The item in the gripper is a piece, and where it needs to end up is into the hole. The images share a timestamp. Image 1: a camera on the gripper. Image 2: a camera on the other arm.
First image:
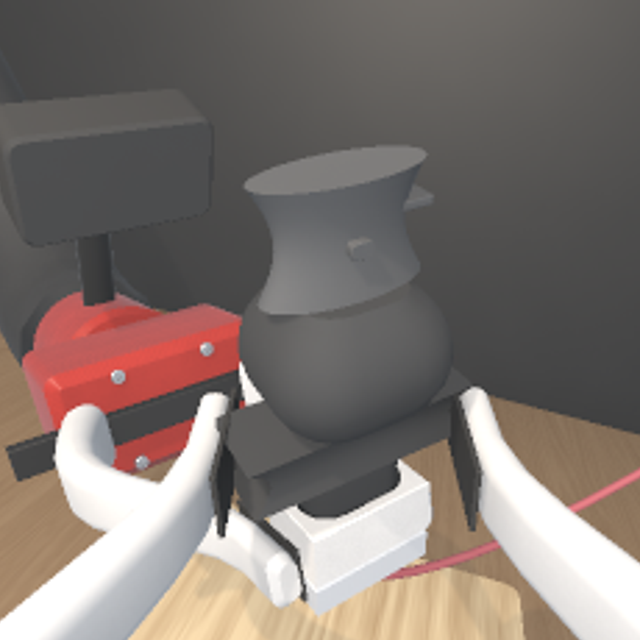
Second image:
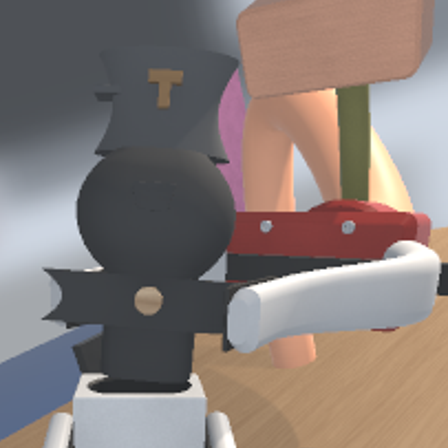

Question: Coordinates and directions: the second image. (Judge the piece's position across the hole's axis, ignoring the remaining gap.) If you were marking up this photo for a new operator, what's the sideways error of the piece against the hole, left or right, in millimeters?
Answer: Right, 1.5 mm
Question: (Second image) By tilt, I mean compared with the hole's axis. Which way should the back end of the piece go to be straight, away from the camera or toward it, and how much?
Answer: Toward the camera, 6 degrees.
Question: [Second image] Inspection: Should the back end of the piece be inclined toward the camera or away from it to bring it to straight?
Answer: The back end should be inclined 6° toward the camera.
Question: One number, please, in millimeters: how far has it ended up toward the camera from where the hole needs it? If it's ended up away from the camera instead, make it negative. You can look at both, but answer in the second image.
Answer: -2.1 mm
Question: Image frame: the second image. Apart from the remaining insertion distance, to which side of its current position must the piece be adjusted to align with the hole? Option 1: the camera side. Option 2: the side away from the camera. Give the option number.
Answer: 1
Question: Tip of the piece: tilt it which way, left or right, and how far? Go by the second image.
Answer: 4° to the right
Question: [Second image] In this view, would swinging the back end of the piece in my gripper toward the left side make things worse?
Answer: No
